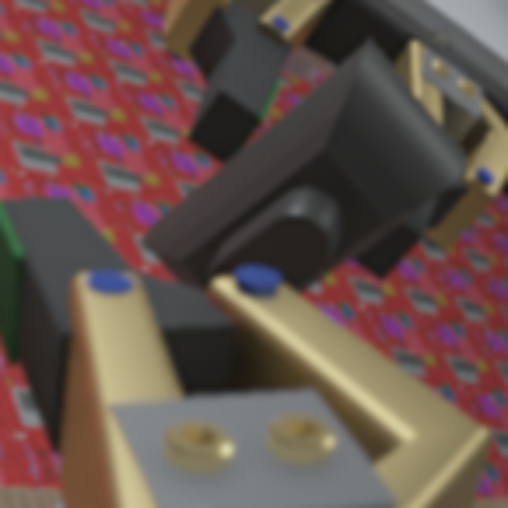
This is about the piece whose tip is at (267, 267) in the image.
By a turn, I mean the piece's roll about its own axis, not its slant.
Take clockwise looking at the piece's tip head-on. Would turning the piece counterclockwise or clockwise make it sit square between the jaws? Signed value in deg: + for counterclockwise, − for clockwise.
12.8
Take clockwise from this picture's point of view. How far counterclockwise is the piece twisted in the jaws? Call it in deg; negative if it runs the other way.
-12.8
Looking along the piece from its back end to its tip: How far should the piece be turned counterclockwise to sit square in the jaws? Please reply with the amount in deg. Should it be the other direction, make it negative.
-12.8
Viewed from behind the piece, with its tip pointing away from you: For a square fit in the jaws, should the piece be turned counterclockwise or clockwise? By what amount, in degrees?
Clockwise, 12.8°
